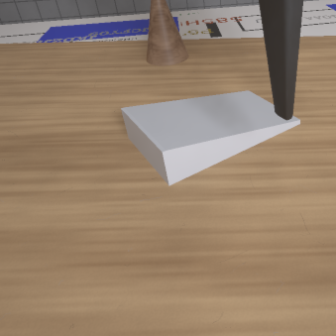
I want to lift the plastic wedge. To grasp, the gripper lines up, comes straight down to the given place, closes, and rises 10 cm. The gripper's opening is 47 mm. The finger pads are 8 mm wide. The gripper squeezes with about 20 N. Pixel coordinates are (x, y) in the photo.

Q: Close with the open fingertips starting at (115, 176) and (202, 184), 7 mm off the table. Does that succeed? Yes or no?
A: No
